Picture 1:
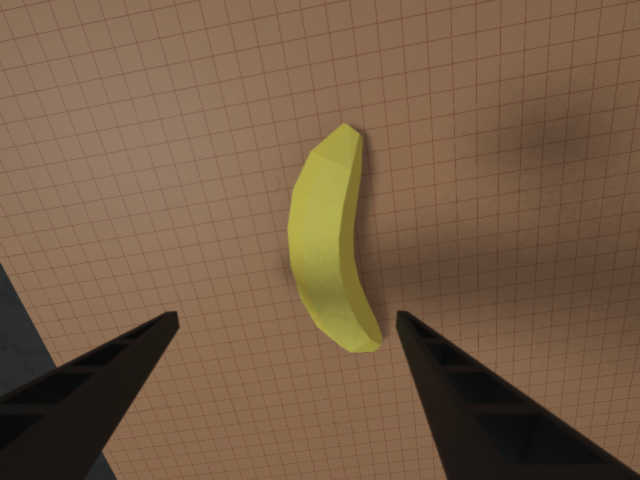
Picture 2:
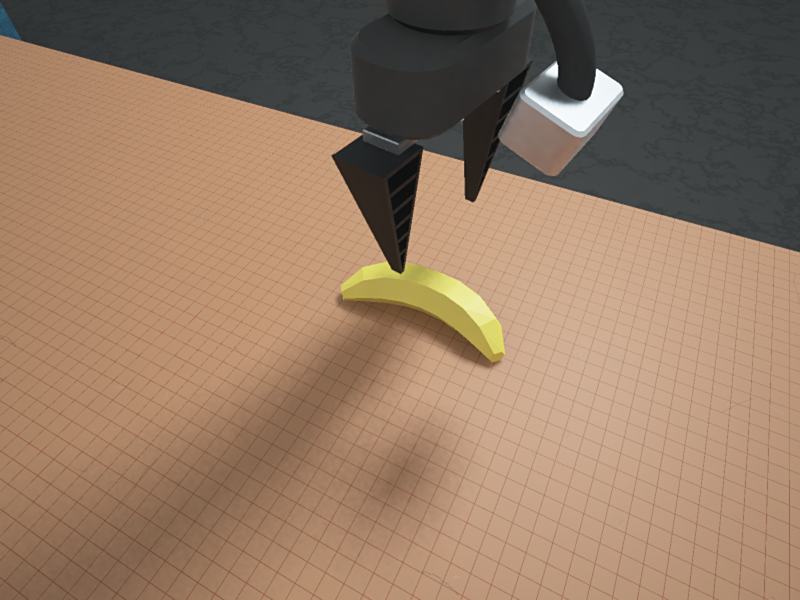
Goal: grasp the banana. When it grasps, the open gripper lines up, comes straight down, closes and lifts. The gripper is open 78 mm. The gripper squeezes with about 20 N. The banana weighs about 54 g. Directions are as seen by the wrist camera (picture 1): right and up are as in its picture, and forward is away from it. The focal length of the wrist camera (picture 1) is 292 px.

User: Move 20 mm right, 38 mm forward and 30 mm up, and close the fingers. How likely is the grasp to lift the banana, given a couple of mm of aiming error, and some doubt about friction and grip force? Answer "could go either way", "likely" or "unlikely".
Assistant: likely
